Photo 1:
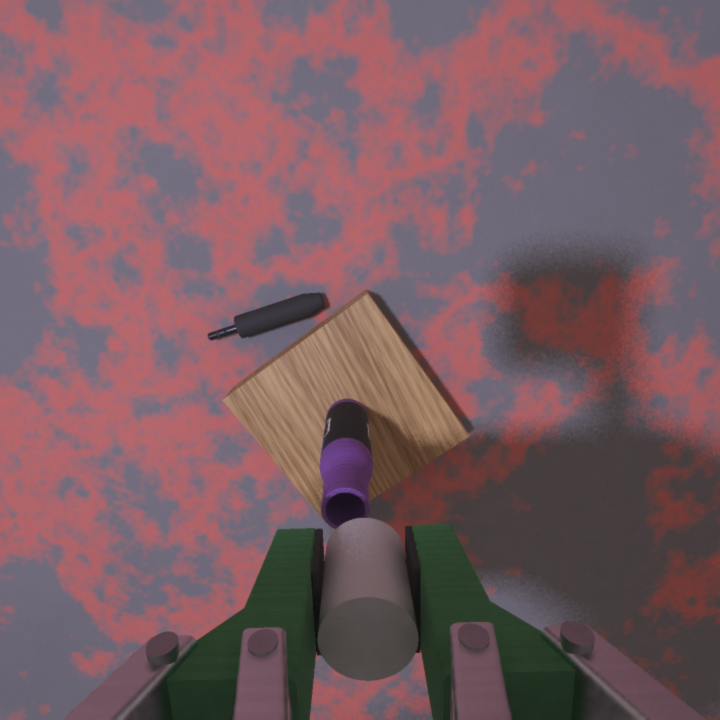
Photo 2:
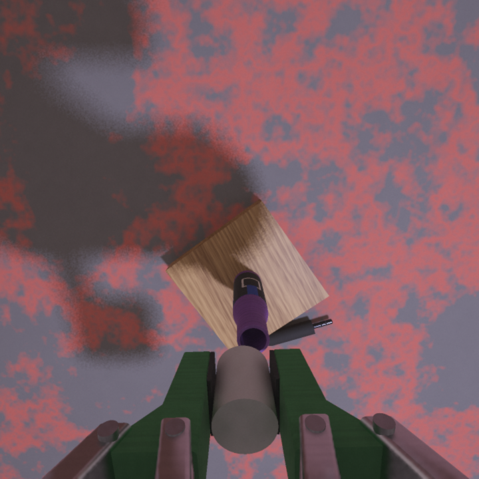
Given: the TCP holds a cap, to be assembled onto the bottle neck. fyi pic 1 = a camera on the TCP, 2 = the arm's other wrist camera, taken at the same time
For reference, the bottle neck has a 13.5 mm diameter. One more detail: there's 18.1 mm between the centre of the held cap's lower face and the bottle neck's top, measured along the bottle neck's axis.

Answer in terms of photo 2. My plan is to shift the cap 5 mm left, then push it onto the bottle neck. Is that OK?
No. That move goes the wrong way. Move the cap 5 mm right. Then guide it straight on.
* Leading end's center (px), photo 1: [364, 551]
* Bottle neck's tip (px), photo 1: [345, 510]
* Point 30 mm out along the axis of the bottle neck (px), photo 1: [343, 590]
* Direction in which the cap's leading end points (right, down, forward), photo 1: [0.01, -0.23, 0.97]
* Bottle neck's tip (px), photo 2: [253, 340]
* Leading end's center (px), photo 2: [242, 368]
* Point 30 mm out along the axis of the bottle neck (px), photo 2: [258, 389]
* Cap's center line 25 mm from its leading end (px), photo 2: [244, 425]
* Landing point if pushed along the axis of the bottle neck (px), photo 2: [241, 341]
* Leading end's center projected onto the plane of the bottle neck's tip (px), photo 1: [362, 508]
